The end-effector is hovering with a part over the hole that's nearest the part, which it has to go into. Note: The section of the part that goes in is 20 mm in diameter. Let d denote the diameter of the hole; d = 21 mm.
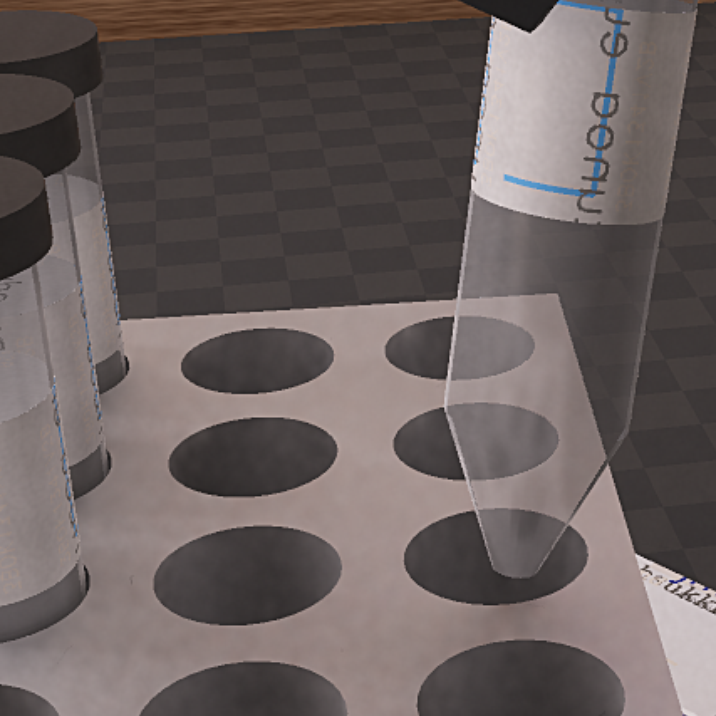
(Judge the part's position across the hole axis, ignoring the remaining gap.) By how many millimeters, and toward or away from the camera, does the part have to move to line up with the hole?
7 mm away from the camera.

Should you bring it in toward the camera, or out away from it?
Out away from it

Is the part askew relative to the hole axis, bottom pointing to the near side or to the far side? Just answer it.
Near side

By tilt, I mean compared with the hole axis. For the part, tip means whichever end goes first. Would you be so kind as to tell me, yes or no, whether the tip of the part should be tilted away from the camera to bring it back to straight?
Yes
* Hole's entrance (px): x=496, y=554
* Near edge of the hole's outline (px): x=497, y=605
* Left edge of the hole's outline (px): x=403, y=557
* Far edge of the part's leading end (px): x=513, y=559
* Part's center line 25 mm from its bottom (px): x=545, y=352
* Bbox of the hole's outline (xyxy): [404, 508, 588, 605]
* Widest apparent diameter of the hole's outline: 184 px
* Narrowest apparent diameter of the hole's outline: 96 px
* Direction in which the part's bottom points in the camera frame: [-0.14, 0.93, 0.33]
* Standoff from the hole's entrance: 3 mm
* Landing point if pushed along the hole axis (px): x=515, y=587
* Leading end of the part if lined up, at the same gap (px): x=495, y=535
